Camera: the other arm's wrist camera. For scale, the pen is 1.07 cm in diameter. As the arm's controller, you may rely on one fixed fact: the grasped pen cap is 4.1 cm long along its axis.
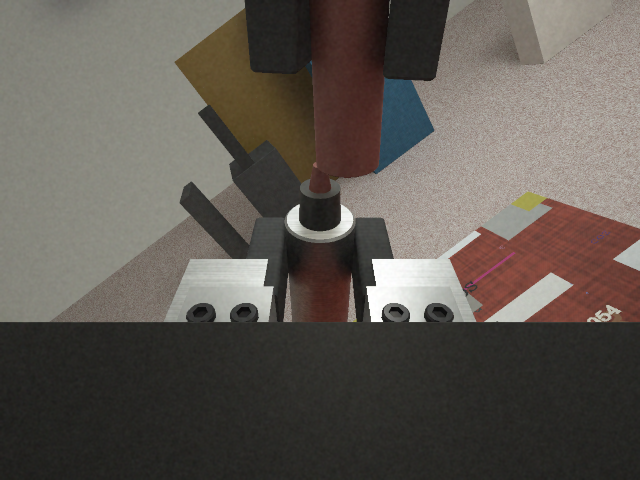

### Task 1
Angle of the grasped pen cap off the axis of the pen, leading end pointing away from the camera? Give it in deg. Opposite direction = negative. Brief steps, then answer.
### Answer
Leading end at [347, 164]
20 mm back along its center line: [348, 66]
If it were straight, that would be at [352, 68]
The difference has a component of 1.5 px away from the camera
At about 1.43 px/mm, that's 1.5 / 1.43 = 1.0 mm
Its tail end leans asin(1.0 / 20) = 3° that way, so its leading end points towards the camera
=> -3

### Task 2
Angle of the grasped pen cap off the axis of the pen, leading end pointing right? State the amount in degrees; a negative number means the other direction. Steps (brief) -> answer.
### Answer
Leading end at [347, 164]
20 mm back along its center line: [348, 66]
If it were straight, that would be at [352, 68]
The difference has a component of 4.2 px left
At about 5.3 px/mm, that's 4.2 / 5.3 = 0.8 mm
Its tail end leans asin(0.8 / 20) = 2° that way, so its leading end points right
=> +2

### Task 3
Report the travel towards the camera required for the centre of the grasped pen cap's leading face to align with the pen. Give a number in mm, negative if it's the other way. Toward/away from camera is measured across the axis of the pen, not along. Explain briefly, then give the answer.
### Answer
Leading end at [347, 164], pen at [320, 164]
Gap along the axis ≈ 0.8 mm
Pushed straight on, it lands at [347, 167]
Its miss has a component of 2.0 px towards the camera
Scale that way ≈ 2.13 px/mm
Offset = 2.0 / 2.13 = 0.9 mm
=> -0.9
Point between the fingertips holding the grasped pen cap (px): [344, 68]
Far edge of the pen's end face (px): [320, 161]
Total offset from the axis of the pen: 6.2 mm
